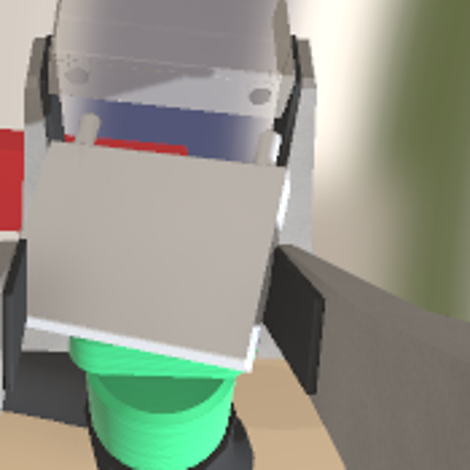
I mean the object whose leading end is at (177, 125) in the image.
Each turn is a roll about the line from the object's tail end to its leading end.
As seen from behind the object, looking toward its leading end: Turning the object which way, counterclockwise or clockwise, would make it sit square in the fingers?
clockwise
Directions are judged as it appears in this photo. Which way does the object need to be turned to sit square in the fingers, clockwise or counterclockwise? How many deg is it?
clockwise, 18 deg
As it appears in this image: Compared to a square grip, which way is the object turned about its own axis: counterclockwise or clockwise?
counterclockwise
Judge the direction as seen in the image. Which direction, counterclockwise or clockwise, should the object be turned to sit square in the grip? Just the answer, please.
clockwise
